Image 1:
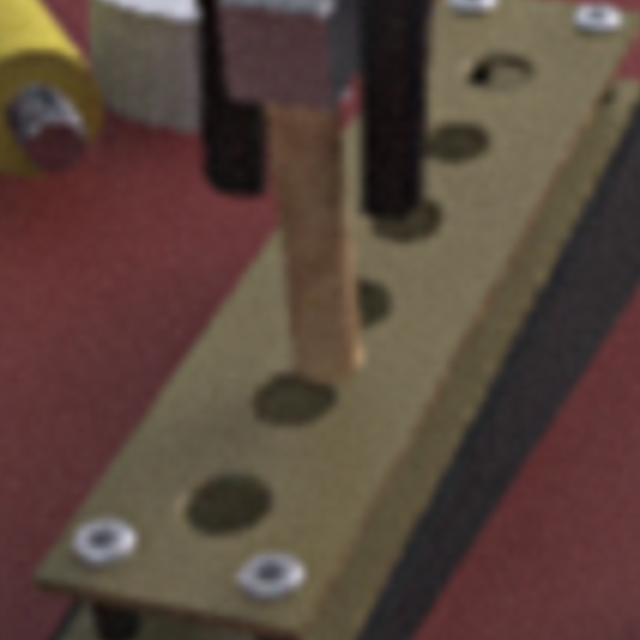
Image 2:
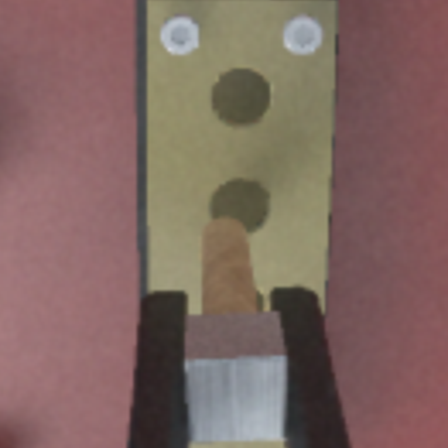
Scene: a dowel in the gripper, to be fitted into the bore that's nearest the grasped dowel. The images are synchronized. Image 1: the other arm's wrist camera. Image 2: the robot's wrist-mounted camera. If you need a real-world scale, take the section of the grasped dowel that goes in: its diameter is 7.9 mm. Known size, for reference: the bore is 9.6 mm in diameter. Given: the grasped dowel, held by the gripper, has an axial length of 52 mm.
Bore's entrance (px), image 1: (292, 398)
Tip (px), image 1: (328, 364)
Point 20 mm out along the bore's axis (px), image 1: (276, 260)
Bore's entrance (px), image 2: (240, 206)
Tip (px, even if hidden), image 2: (224, 238)
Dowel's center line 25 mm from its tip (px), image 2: (229, 303)
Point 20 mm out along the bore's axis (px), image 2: (246, 252)
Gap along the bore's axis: 1.7 mm
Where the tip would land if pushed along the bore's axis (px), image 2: (223, 234)
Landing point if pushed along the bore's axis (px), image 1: (329, 376)
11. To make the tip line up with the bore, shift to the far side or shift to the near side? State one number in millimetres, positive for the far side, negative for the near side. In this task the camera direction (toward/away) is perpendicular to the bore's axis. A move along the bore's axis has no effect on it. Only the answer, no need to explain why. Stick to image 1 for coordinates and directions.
-3.3
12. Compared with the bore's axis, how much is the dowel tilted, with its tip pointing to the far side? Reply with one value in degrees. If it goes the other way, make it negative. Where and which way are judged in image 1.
0.1
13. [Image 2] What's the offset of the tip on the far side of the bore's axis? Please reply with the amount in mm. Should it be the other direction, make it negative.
4.6
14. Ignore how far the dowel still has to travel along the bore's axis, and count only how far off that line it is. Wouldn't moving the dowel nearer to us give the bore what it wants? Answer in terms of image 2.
Yes
